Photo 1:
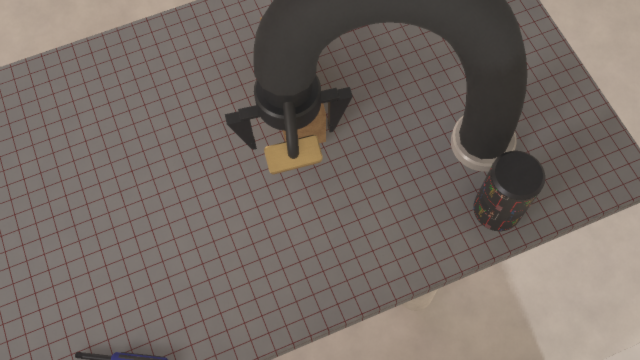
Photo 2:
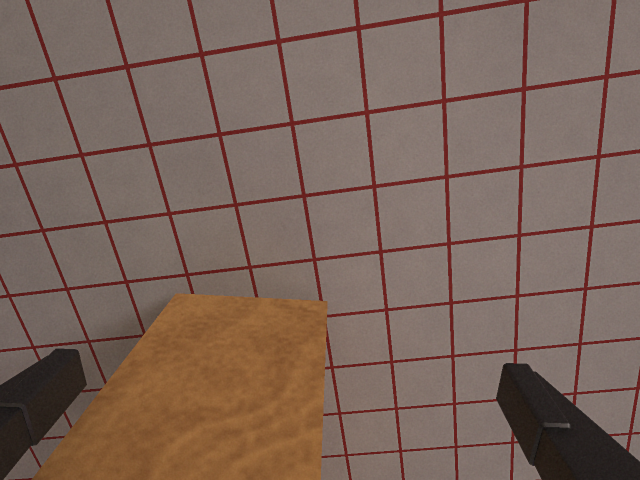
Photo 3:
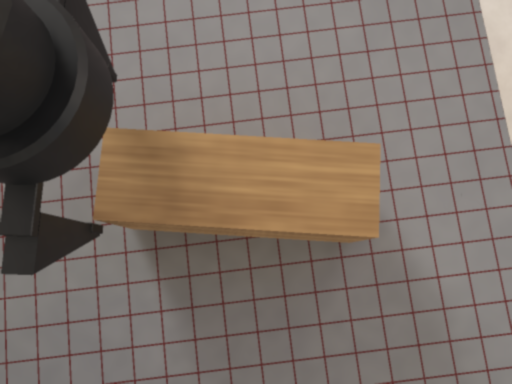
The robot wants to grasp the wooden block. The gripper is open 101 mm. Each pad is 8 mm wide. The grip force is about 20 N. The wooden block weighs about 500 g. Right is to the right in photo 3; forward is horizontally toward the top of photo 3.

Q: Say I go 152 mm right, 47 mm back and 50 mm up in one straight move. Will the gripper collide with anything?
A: No
